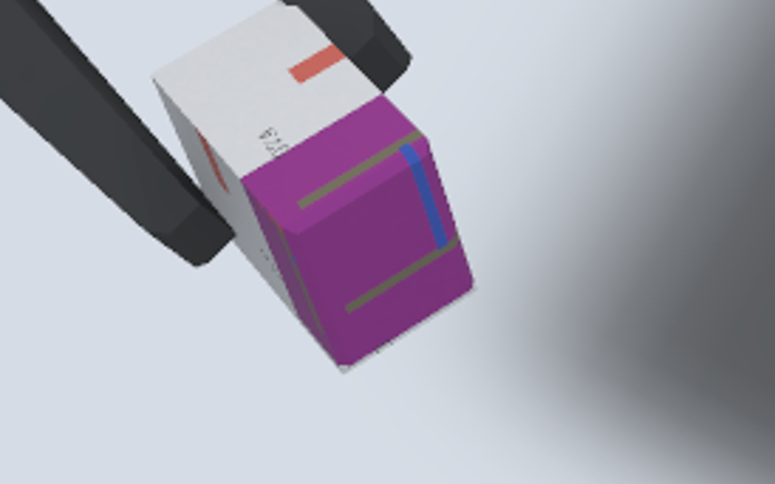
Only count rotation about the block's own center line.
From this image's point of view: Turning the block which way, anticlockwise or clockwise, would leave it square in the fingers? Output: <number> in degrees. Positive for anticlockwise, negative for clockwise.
+18

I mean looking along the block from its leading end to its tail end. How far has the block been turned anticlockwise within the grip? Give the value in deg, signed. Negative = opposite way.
-18

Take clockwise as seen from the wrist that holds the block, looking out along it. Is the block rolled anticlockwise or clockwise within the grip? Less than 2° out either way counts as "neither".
anticlockwise

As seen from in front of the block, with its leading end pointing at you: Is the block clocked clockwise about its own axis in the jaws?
yes
